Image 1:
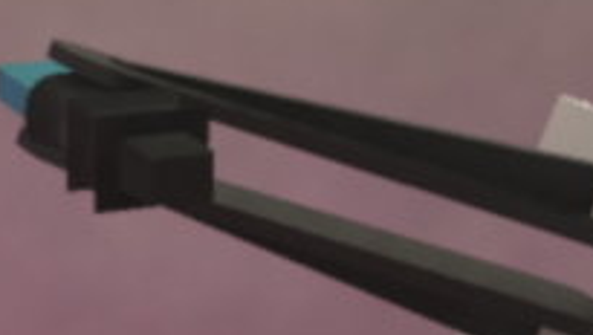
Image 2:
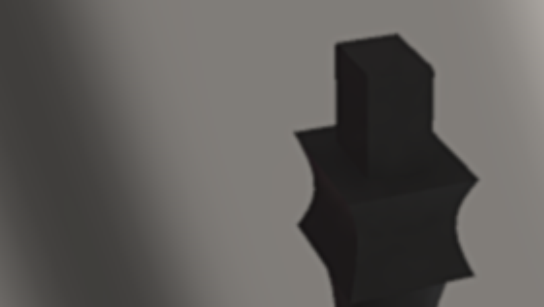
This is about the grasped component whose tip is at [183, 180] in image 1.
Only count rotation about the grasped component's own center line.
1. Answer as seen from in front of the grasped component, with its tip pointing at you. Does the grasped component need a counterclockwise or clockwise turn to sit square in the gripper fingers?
clockwise
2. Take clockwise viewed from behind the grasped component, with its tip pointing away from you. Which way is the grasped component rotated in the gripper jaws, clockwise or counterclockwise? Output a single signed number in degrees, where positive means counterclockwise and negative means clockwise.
-21.7
